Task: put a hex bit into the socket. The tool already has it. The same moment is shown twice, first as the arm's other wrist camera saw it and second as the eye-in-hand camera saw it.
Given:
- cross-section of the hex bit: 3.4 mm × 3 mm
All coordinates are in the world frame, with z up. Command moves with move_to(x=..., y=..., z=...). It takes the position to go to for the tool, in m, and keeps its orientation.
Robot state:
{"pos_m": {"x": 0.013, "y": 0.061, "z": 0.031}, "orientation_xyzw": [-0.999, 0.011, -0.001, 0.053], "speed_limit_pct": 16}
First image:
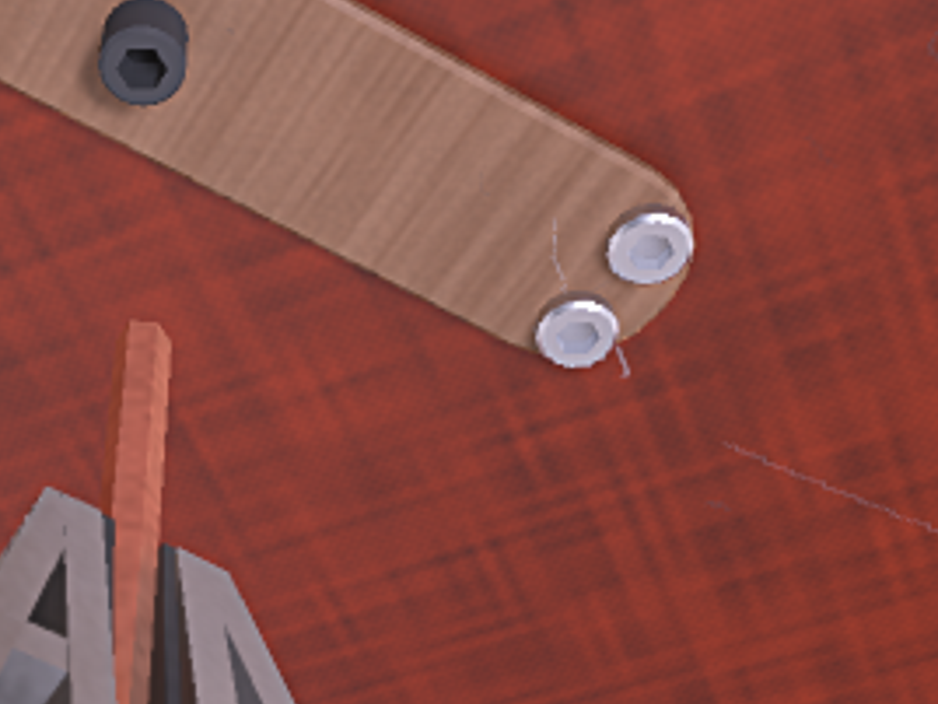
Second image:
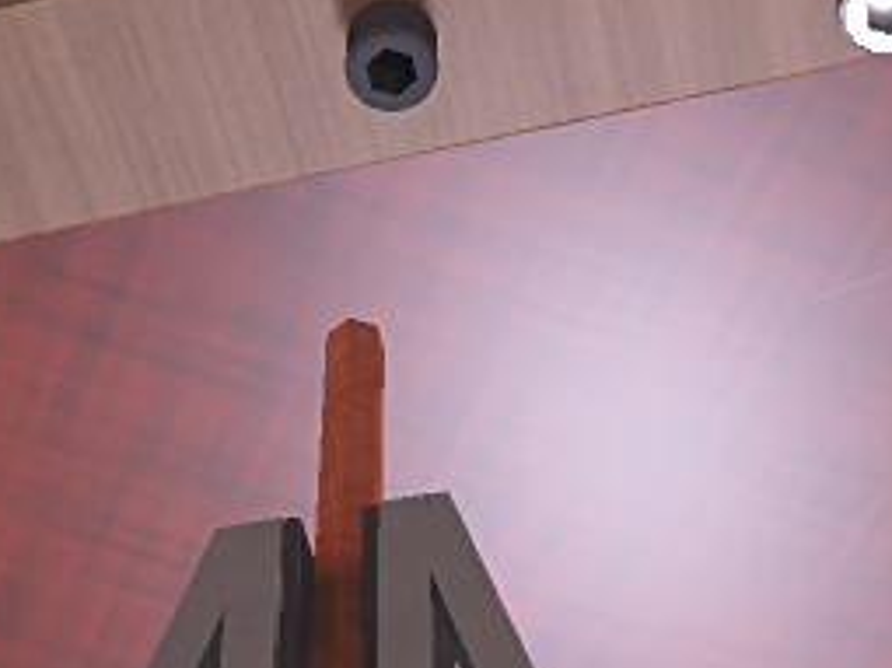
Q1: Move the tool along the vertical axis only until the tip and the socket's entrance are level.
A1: move_to(x=0.013, y=0.061, z=-0.002)
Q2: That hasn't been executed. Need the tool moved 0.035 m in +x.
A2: move_to(x=0.048, y=0.061, z=0.031)
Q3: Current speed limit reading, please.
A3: 16%
